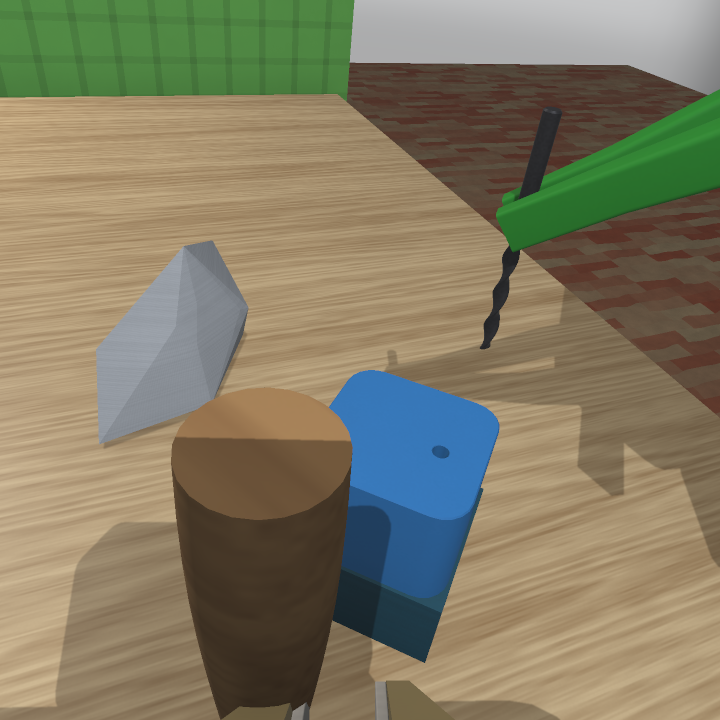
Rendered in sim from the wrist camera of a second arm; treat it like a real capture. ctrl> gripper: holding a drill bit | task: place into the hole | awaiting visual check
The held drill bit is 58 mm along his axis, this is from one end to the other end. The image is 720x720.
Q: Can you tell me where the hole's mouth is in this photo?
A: (440, 451)
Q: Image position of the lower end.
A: (485, 346)
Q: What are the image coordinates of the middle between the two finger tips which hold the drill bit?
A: (508, 222)
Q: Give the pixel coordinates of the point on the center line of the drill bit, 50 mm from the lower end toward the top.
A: (541, 149)
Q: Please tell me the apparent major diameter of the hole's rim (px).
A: 18 px
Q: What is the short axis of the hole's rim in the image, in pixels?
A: 12 px
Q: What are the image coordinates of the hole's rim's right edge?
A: (449, 453)
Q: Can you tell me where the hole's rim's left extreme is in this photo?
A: (432, 449)
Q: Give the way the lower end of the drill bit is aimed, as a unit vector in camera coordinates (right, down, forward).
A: [-0.10, 0.78, 0.62]
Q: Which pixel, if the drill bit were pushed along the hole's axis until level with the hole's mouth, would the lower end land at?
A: (458, 444)
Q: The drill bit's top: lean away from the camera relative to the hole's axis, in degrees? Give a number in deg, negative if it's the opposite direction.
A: 0.0
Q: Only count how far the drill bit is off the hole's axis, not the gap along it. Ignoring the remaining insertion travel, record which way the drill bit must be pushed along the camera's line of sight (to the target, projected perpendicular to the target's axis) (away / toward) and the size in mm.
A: Toward, 4.7 mm
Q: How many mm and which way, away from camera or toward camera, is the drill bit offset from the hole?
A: 4.7 mm away from the camera.
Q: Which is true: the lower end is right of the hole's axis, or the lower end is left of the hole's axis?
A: Right
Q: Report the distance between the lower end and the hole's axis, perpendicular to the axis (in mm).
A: 6.3 mm
